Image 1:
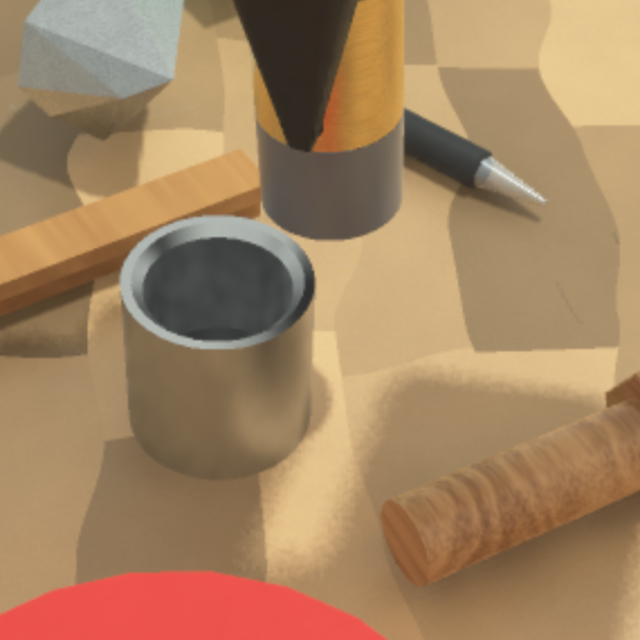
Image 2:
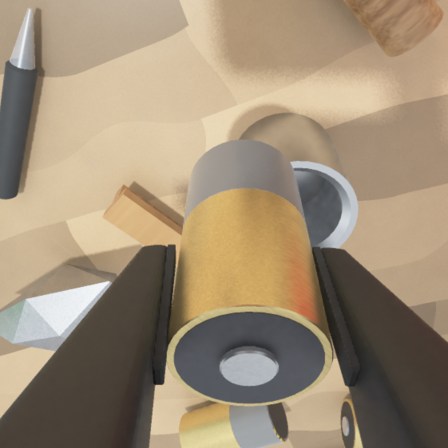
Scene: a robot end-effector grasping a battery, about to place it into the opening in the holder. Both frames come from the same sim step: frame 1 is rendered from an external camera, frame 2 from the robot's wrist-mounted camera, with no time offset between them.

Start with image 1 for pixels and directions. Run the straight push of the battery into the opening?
No. Tilt the battery's rear end 3° to the right, pivoting on its tip. Move the battery 21 mm to the left and 10 mm nearer to the camera. Then guide it straight in.

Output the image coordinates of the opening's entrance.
[218, 280]

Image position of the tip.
[332, 195]

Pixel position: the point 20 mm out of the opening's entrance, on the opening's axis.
[216, 197]

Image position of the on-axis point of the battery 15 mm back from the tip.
[329, 130]

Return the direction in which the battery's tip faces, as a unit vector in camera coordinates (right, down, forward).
[0.01, 0.68, 0.73]

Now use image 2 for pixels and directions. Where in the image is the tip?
[242, 186]

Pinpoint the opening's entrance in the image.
[294, 217]

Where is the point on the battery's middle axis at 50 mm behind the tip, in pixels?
[248, 363]

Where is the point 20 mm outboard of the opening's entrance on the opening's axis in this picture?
[303, 261]

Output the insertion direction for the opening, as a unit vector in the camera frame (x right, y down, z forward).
[0.03, -0.57, 0.82]

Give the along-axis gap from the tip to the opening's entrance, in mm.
12 mm

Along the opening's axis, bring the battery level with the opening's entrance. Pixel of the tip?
[241, 164]

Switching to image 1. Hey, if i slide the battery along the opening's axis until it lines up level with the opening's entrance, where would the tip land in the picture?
[329, 244]

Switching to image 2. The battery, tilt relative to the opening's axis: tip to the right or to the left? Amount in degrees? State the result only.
0°

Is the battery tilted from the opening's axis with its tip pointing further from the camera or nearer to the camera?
nearer

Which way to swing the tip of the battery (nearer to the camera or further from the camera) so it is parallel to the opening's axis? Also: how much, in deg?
further, 3°

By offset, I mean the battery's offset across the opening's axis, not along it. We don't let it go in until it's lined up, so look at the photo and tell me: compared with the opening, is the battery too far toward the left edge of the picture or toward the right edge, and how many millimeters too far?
Toward the left edge, 12 mm

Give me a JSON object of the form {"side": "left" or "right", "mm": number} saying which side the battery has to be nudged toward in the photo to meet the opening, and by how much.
{"side": "right", "mm": 12}
